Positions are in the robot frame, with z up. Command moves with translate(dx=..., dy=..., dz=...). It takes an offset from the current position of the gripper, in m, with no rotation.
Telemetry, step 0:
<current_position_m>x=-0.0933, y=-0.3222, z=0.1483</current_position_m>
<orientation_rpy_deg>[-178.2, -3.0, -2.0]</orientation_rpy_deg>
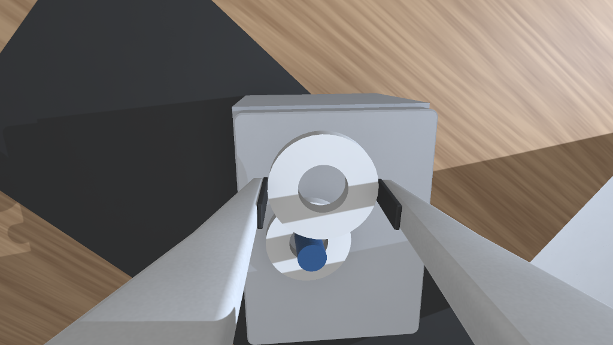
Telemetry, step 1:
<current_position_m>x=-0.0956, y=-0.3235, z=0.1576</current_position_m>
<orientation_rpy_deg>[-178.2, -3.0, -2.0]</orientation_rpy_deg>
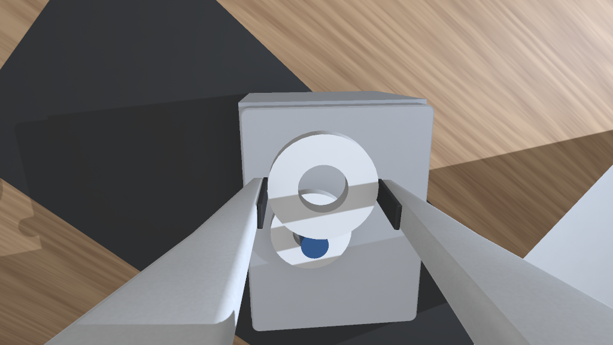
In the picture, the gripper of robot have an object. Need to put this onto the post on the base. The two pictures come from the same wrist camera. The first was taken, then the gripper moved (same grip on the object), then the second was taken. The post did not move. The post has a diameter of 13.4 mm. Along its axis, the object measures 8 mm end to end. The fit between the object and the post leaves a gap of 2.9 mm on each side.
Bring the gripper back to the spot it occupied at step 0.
translate(dx=0.0023, dy=0.0013, dz=-0.0093)

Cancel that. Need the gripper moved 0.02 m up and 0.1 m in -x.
translate(dx=-0.1000, dy=0.0000, dz=0.0200)
